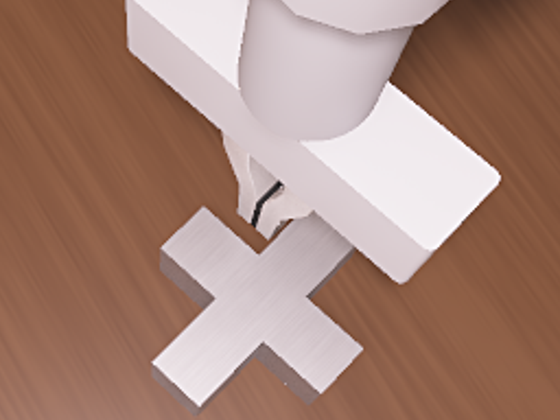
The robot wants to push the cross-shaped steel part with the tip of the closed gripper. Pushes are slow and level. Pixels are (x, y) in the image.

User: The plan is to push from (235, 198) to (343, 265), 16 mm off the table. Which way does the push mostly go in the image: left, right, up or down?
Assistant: right

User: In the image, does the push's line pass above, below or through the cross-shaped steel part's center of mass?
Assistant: Above it

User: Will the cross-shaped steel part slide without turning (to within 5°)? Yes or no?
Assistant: No
